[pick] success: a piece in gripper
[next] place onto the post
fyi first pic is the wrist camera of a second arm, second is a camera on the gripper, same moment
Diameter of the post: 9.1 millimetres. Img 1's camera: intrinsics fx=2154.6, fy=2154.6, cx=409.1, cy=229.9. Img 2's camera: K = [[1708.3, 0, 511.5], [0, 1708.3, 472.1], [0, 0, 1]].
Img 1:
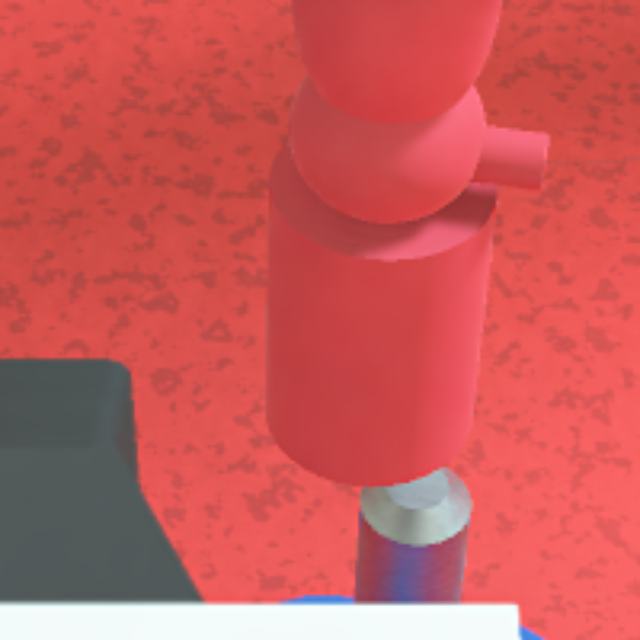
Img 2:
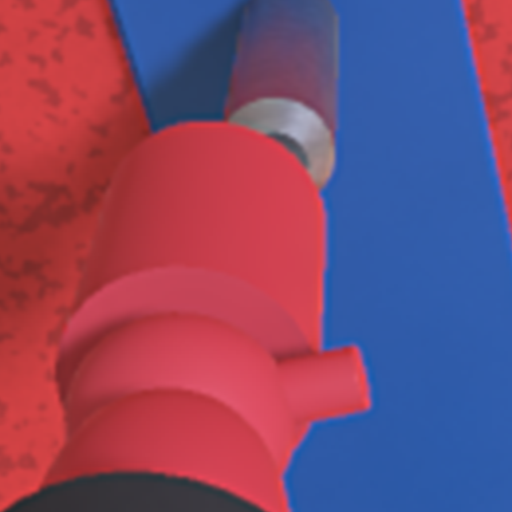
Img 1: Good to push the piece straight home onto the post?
No. Shift the piece 4.3 mm right. Then push it straight on.
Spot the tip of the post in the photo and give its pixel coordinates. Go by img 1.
(417, 485)
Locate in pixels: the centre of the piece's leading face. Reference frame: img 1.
(368, 411)
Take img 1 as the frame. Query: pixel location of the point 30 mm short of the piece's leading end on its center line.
(388, 112)
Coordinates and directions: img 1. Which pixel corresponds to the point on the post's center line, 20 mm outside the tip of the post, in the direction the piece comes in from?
(433, 307)
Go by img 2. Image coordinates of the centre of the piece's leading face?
(215, 223)
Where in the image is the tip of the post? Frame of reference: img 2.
(275, 163)
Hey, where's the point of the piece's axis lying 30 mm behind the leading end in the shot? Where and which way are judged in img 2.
(178, 437)
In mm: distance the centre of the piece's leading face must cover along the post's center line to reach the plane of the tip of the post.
8.3 mm
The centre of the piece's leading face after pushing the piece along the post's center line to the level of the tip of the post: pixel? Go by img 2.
(223, 178)
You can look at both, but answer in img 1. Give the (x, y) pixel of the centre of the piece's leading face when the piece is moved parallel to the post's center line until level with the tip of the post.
(364, 481)
